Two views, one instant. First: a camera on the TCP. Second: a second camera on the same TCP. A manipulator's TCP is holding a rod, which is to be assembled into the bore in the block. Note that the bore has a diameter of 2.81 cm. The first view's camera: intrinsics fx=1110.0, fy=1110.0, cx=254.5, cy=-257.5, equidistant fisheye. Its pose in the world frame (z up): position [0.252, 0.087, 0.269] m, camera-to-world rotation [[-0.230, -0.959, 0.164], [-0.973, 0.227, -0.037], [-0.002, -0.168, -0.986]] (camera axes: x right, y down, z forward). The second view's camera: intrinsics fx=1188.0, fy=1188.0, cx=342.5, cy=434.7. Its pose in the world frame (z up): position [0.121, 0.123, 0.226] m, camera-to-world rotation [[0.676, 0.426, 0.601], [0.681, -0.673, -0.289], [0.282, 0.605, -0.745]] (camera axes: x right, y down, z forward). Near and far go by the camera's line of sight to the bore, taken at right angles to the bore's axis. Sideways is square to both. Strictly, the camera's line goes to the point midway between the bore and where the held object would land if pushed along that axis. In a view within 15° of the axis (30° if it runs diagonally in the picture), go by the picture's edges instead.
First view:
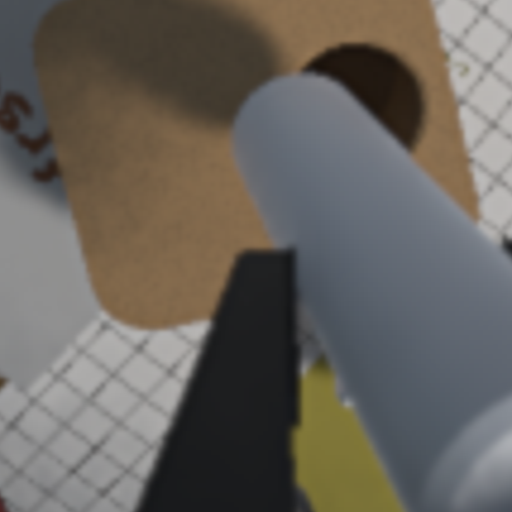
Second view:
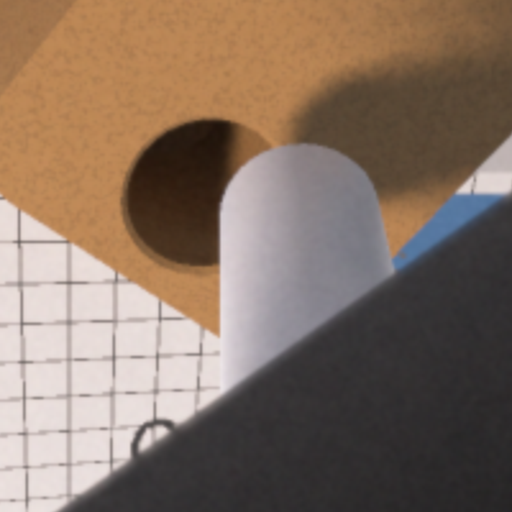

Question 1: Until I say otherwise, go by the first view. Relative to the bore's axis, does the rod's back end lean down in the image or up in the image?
Down
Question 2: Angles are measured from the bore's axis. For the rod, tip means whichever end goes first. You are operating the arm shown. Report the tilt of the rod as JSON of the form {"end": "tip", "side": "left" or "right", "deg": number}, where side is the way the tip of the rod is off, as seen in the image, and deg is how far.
{"end": "tip", "side": "left", "deg": 9}
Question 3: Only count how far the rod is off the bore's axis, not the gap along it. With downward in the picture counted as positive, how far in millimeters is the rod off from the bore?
+1 mm
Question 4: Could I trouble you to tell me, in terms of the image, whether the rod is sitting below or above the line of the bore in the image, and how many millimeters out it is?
Below, 1 mm
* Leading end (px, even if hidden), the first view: (296, 135)
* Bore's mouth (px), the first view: (355, 110)
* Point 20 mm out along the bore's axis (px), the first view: (364, 127)
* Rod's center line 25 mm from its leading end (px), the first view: (327, 180)
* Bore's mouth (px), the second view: (209, 198)
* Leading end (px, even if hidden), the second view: (299, 212)
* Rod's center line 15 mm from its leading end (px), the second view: (305, 260)
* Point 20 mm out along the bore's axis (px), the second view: (233, 255)
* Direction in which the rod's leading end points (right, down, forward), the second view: [-0.08, -0.62, 0.78]
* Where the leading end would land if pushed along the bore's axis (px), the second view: (266, 151)
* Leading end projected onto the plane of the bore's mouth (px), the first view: (292, 115)
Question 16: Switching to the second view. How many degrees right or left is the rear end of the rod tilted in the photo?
11° left.
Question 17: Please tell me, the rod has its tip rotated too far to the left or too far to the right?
Too far to the right.
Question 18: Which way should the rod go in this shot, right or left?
It should go left.
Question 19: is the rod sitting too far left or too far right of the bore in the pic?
too far right
